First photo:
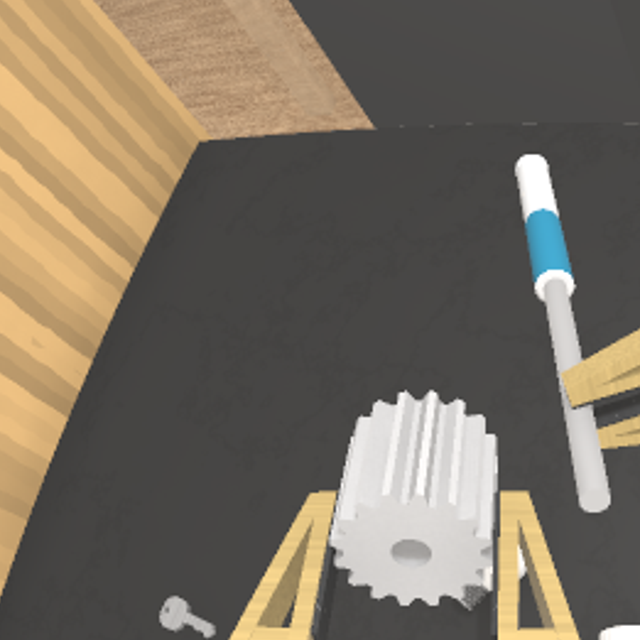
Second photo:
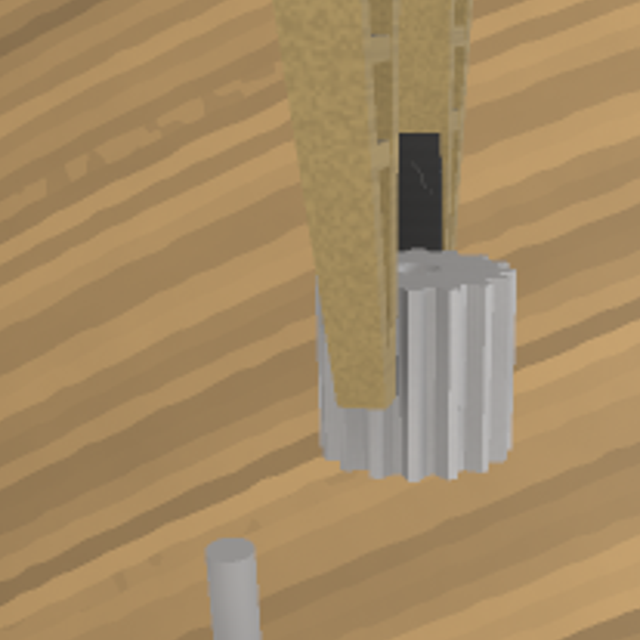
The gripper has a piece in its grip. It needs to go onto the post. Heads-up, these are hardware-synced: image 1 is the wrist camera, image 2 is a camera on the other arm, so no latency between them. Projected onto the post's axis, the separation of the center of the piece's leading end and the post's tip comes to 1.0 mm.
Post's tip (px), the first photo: (595, 500)
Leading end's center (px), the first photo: (424, 449)
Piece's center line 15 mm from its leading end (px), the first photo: (415, 520)
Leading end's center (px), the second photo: (415, 445)
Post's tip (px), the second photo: (230, 549)
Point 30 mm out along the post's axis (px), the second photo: (210, 266)
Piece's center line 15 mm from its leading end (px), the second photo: (415, 322)
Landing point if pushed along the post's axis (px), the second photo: (415, 453)
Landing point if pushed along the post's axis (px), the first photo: (424, 445)

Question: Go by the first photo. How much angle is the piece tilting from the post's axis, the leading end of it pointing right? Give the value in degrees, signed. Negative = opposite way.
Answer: 4

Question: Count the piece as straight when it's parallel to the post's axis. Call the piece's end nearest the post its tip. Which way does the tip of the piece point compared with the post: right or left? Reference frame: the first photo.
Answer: Right

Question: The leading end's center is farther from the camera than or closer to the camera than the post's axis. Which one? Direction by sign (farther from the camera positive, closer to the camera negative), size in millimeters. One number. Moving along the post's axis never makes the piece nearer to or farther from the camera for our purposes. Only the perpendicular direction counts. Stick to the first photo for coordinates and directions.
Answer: -15

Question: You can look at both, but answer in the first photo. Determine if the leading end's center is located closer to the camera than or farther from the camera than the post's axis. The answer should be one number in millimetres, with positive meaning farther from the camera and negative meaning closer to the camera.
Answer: -15

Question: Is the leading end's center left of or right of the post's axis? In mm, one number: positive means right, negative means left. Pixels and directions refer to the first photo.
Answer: -26

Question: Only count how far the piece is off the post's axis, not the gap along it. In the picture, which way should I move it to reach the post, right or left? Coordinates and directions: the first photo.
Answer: right

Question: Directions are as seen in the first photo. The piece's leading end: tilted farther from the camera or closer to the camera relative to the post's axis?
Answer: Closer

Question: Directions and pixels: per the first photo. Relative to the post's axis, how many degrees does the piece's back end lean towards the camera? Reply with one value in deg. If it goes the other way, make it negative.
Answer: -2

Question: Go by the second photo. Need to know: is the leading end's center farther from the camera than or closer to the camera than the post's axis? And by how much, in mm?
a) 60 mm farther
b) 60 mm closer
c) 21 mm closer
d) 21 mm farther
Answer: d

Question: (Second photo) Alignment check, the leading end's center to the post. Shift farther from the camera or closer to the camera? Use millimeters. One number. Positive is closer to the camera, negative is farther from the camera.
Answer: 21
